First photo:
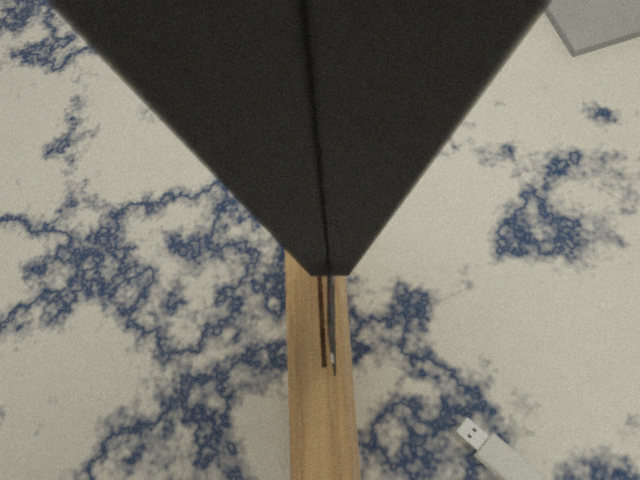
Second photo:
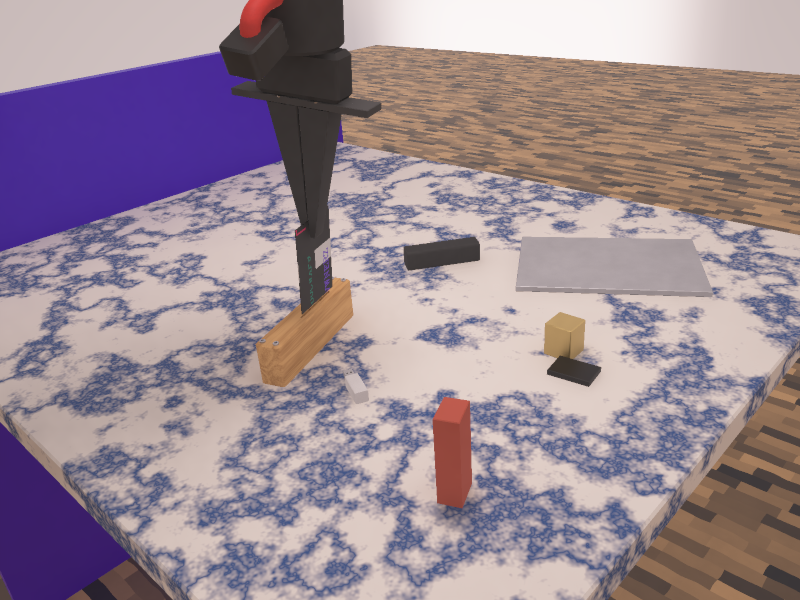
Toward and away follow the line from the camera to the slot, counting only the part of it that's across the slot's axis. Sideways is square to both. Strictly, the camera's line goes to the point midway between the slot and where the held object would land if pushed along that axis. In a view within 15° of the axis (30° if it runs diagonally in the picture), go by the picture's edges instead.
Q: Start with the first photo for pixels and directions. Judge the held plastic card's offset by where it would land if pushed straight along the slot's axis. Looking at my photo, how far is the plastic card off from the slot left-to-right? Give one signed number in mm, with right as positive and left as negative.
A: +4 mm
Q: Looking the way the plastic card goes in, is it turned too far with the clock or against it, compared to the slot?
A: With it
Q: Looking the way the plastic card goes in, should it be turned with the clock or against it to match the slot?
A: Against it
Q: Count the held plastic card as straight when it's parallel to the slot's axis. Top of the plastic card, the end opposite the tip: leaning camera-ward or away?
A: Camera-ward
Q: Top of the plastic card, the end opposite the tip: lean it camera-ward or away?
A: Away
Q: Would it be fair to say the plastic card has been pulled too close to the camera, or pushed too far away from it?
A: pulled
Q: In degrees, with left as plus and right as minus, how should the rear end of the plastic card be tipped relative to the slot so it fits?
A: +4.5°
